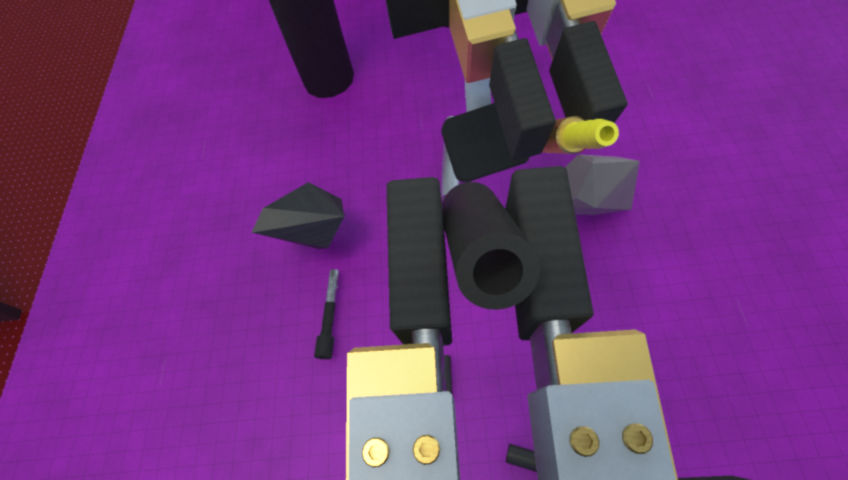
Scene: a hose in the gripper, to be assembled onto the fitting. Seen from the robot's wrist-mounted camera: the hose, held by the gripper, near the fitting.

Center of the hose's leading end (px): x=469, y=210
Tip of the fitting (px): x=606, y=133
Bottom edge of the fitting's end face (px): x=604, y=145
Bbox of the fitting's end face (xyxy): [595, 121, 618, 145]
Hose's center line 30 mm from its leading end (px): x=491, y=258
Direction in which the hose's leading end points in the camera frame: [-0.04, -0.34, 0.94]
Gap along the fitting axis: 11 mm
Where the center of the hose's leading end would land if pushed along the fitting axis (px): x=463, y=204
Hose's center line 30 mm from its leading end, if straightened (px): x=496, y=234
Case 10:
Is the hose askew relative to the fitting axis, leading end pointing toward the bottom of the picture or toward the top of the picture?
Up
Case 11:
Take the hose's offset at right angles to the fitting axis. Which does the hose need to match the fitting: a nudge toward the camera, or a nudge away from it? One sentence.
It needs a nudge away from the camera.
